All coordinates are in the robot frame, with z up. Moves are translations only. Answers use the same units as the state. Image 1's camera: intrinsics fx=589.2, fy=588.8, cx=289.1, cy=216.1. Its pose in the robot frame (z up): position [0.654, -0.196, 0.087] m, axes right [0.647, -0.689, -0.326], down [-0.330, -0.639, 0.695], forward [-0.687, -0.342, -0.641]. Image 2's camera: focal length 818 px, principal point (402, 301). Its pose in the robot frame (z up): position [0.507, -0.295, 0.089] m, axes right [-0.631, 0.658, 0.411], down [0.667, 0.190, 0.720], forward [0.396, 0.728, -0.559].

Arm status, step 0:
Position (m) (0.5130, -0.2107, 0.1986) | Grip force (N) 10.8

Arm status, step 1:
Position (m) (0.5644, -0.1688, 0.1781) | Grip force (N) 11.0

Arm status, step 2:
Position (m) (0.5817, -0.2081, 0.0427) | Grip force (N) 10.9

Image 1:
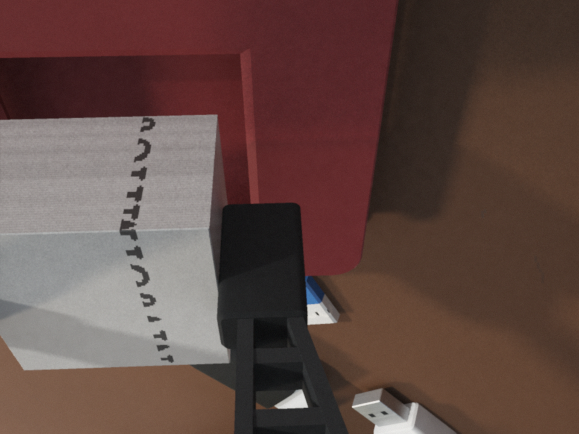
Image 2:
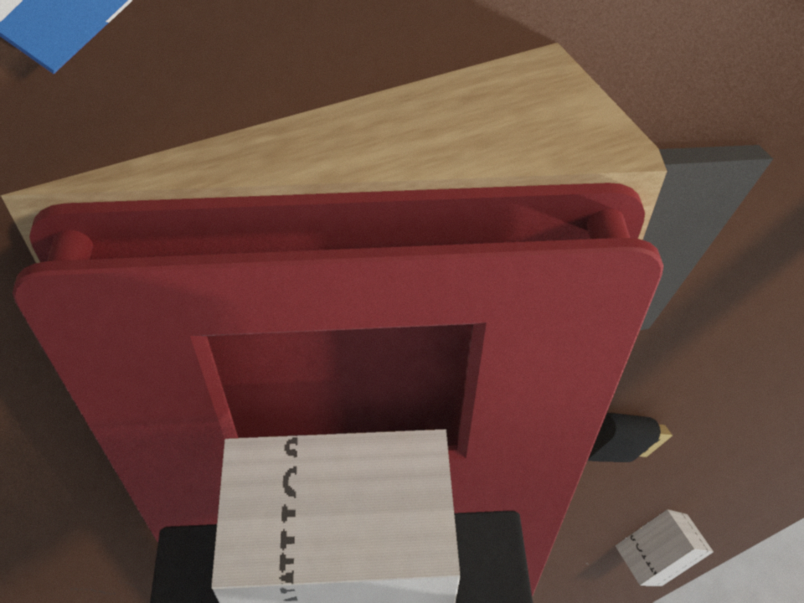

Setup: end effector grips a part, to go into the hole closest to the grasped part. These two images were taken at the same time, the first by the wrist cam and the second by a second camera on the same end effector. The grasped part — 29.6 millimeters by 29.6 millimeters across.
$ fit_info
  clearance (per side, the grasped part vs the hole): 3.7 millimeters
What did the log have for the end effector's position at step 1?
(0.5644, -0.1688, 0.1781)
